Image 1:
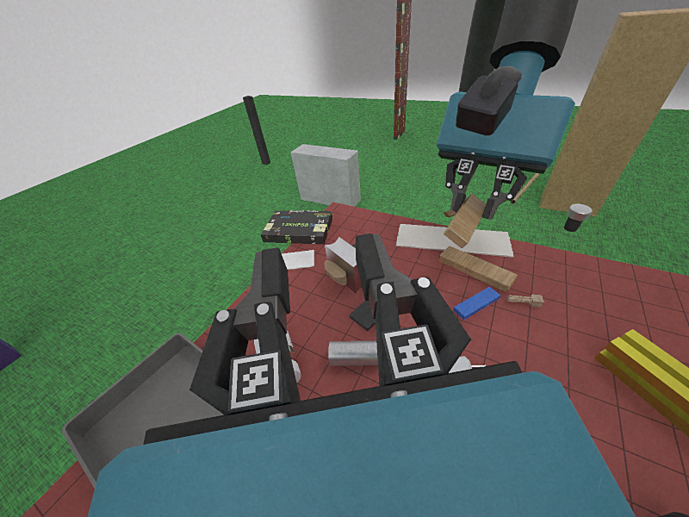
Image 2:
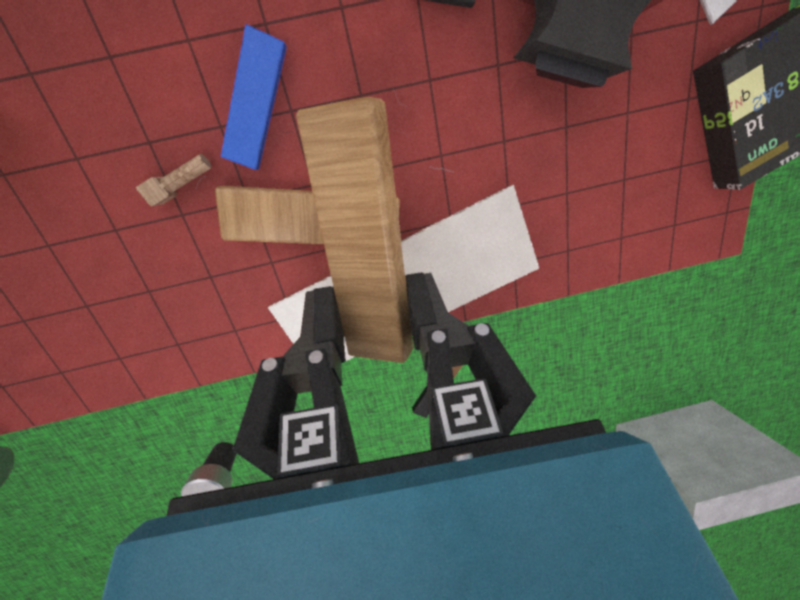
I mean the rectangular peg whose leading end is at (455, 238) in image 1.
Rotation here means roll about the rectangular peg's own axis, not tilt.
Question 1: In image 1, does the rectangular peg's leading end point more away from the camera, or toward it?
toward
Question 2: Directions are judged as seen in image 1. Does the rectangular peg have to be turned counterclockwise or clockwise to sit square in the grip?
counterclockwise
